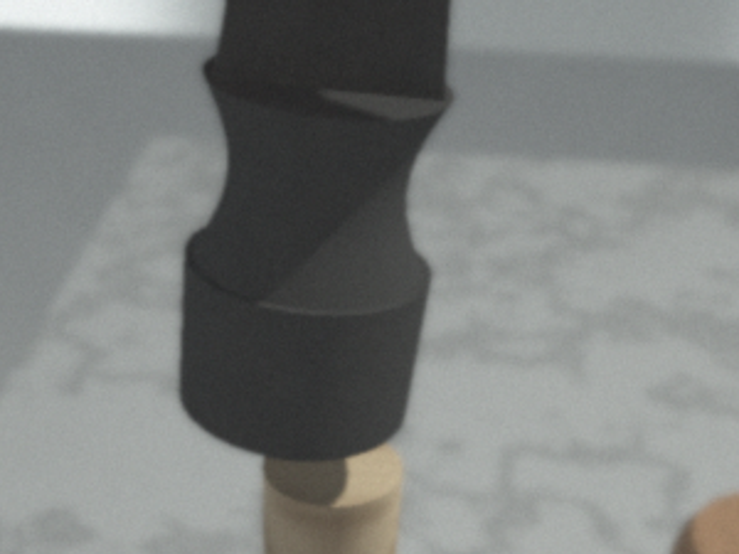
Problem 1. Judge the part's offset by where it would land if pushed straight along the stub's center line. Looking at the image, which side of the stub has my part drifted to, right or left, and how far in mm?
Left, 4 mm
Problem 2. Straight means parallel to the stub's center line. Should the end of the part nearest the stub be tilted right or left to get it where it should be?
right
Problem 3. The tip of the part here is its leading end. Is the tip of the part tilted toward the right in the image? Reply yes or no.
no
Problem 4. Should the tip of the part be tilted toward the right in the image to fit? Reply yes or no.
yes
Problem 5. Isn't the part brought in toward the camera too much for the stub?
Yes
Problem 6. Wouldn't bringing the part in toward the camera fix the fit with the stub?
No
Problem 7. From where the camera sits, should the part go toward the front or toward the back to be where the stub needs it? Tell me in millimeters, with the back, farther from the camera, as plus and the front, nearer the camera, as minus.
+1 mm
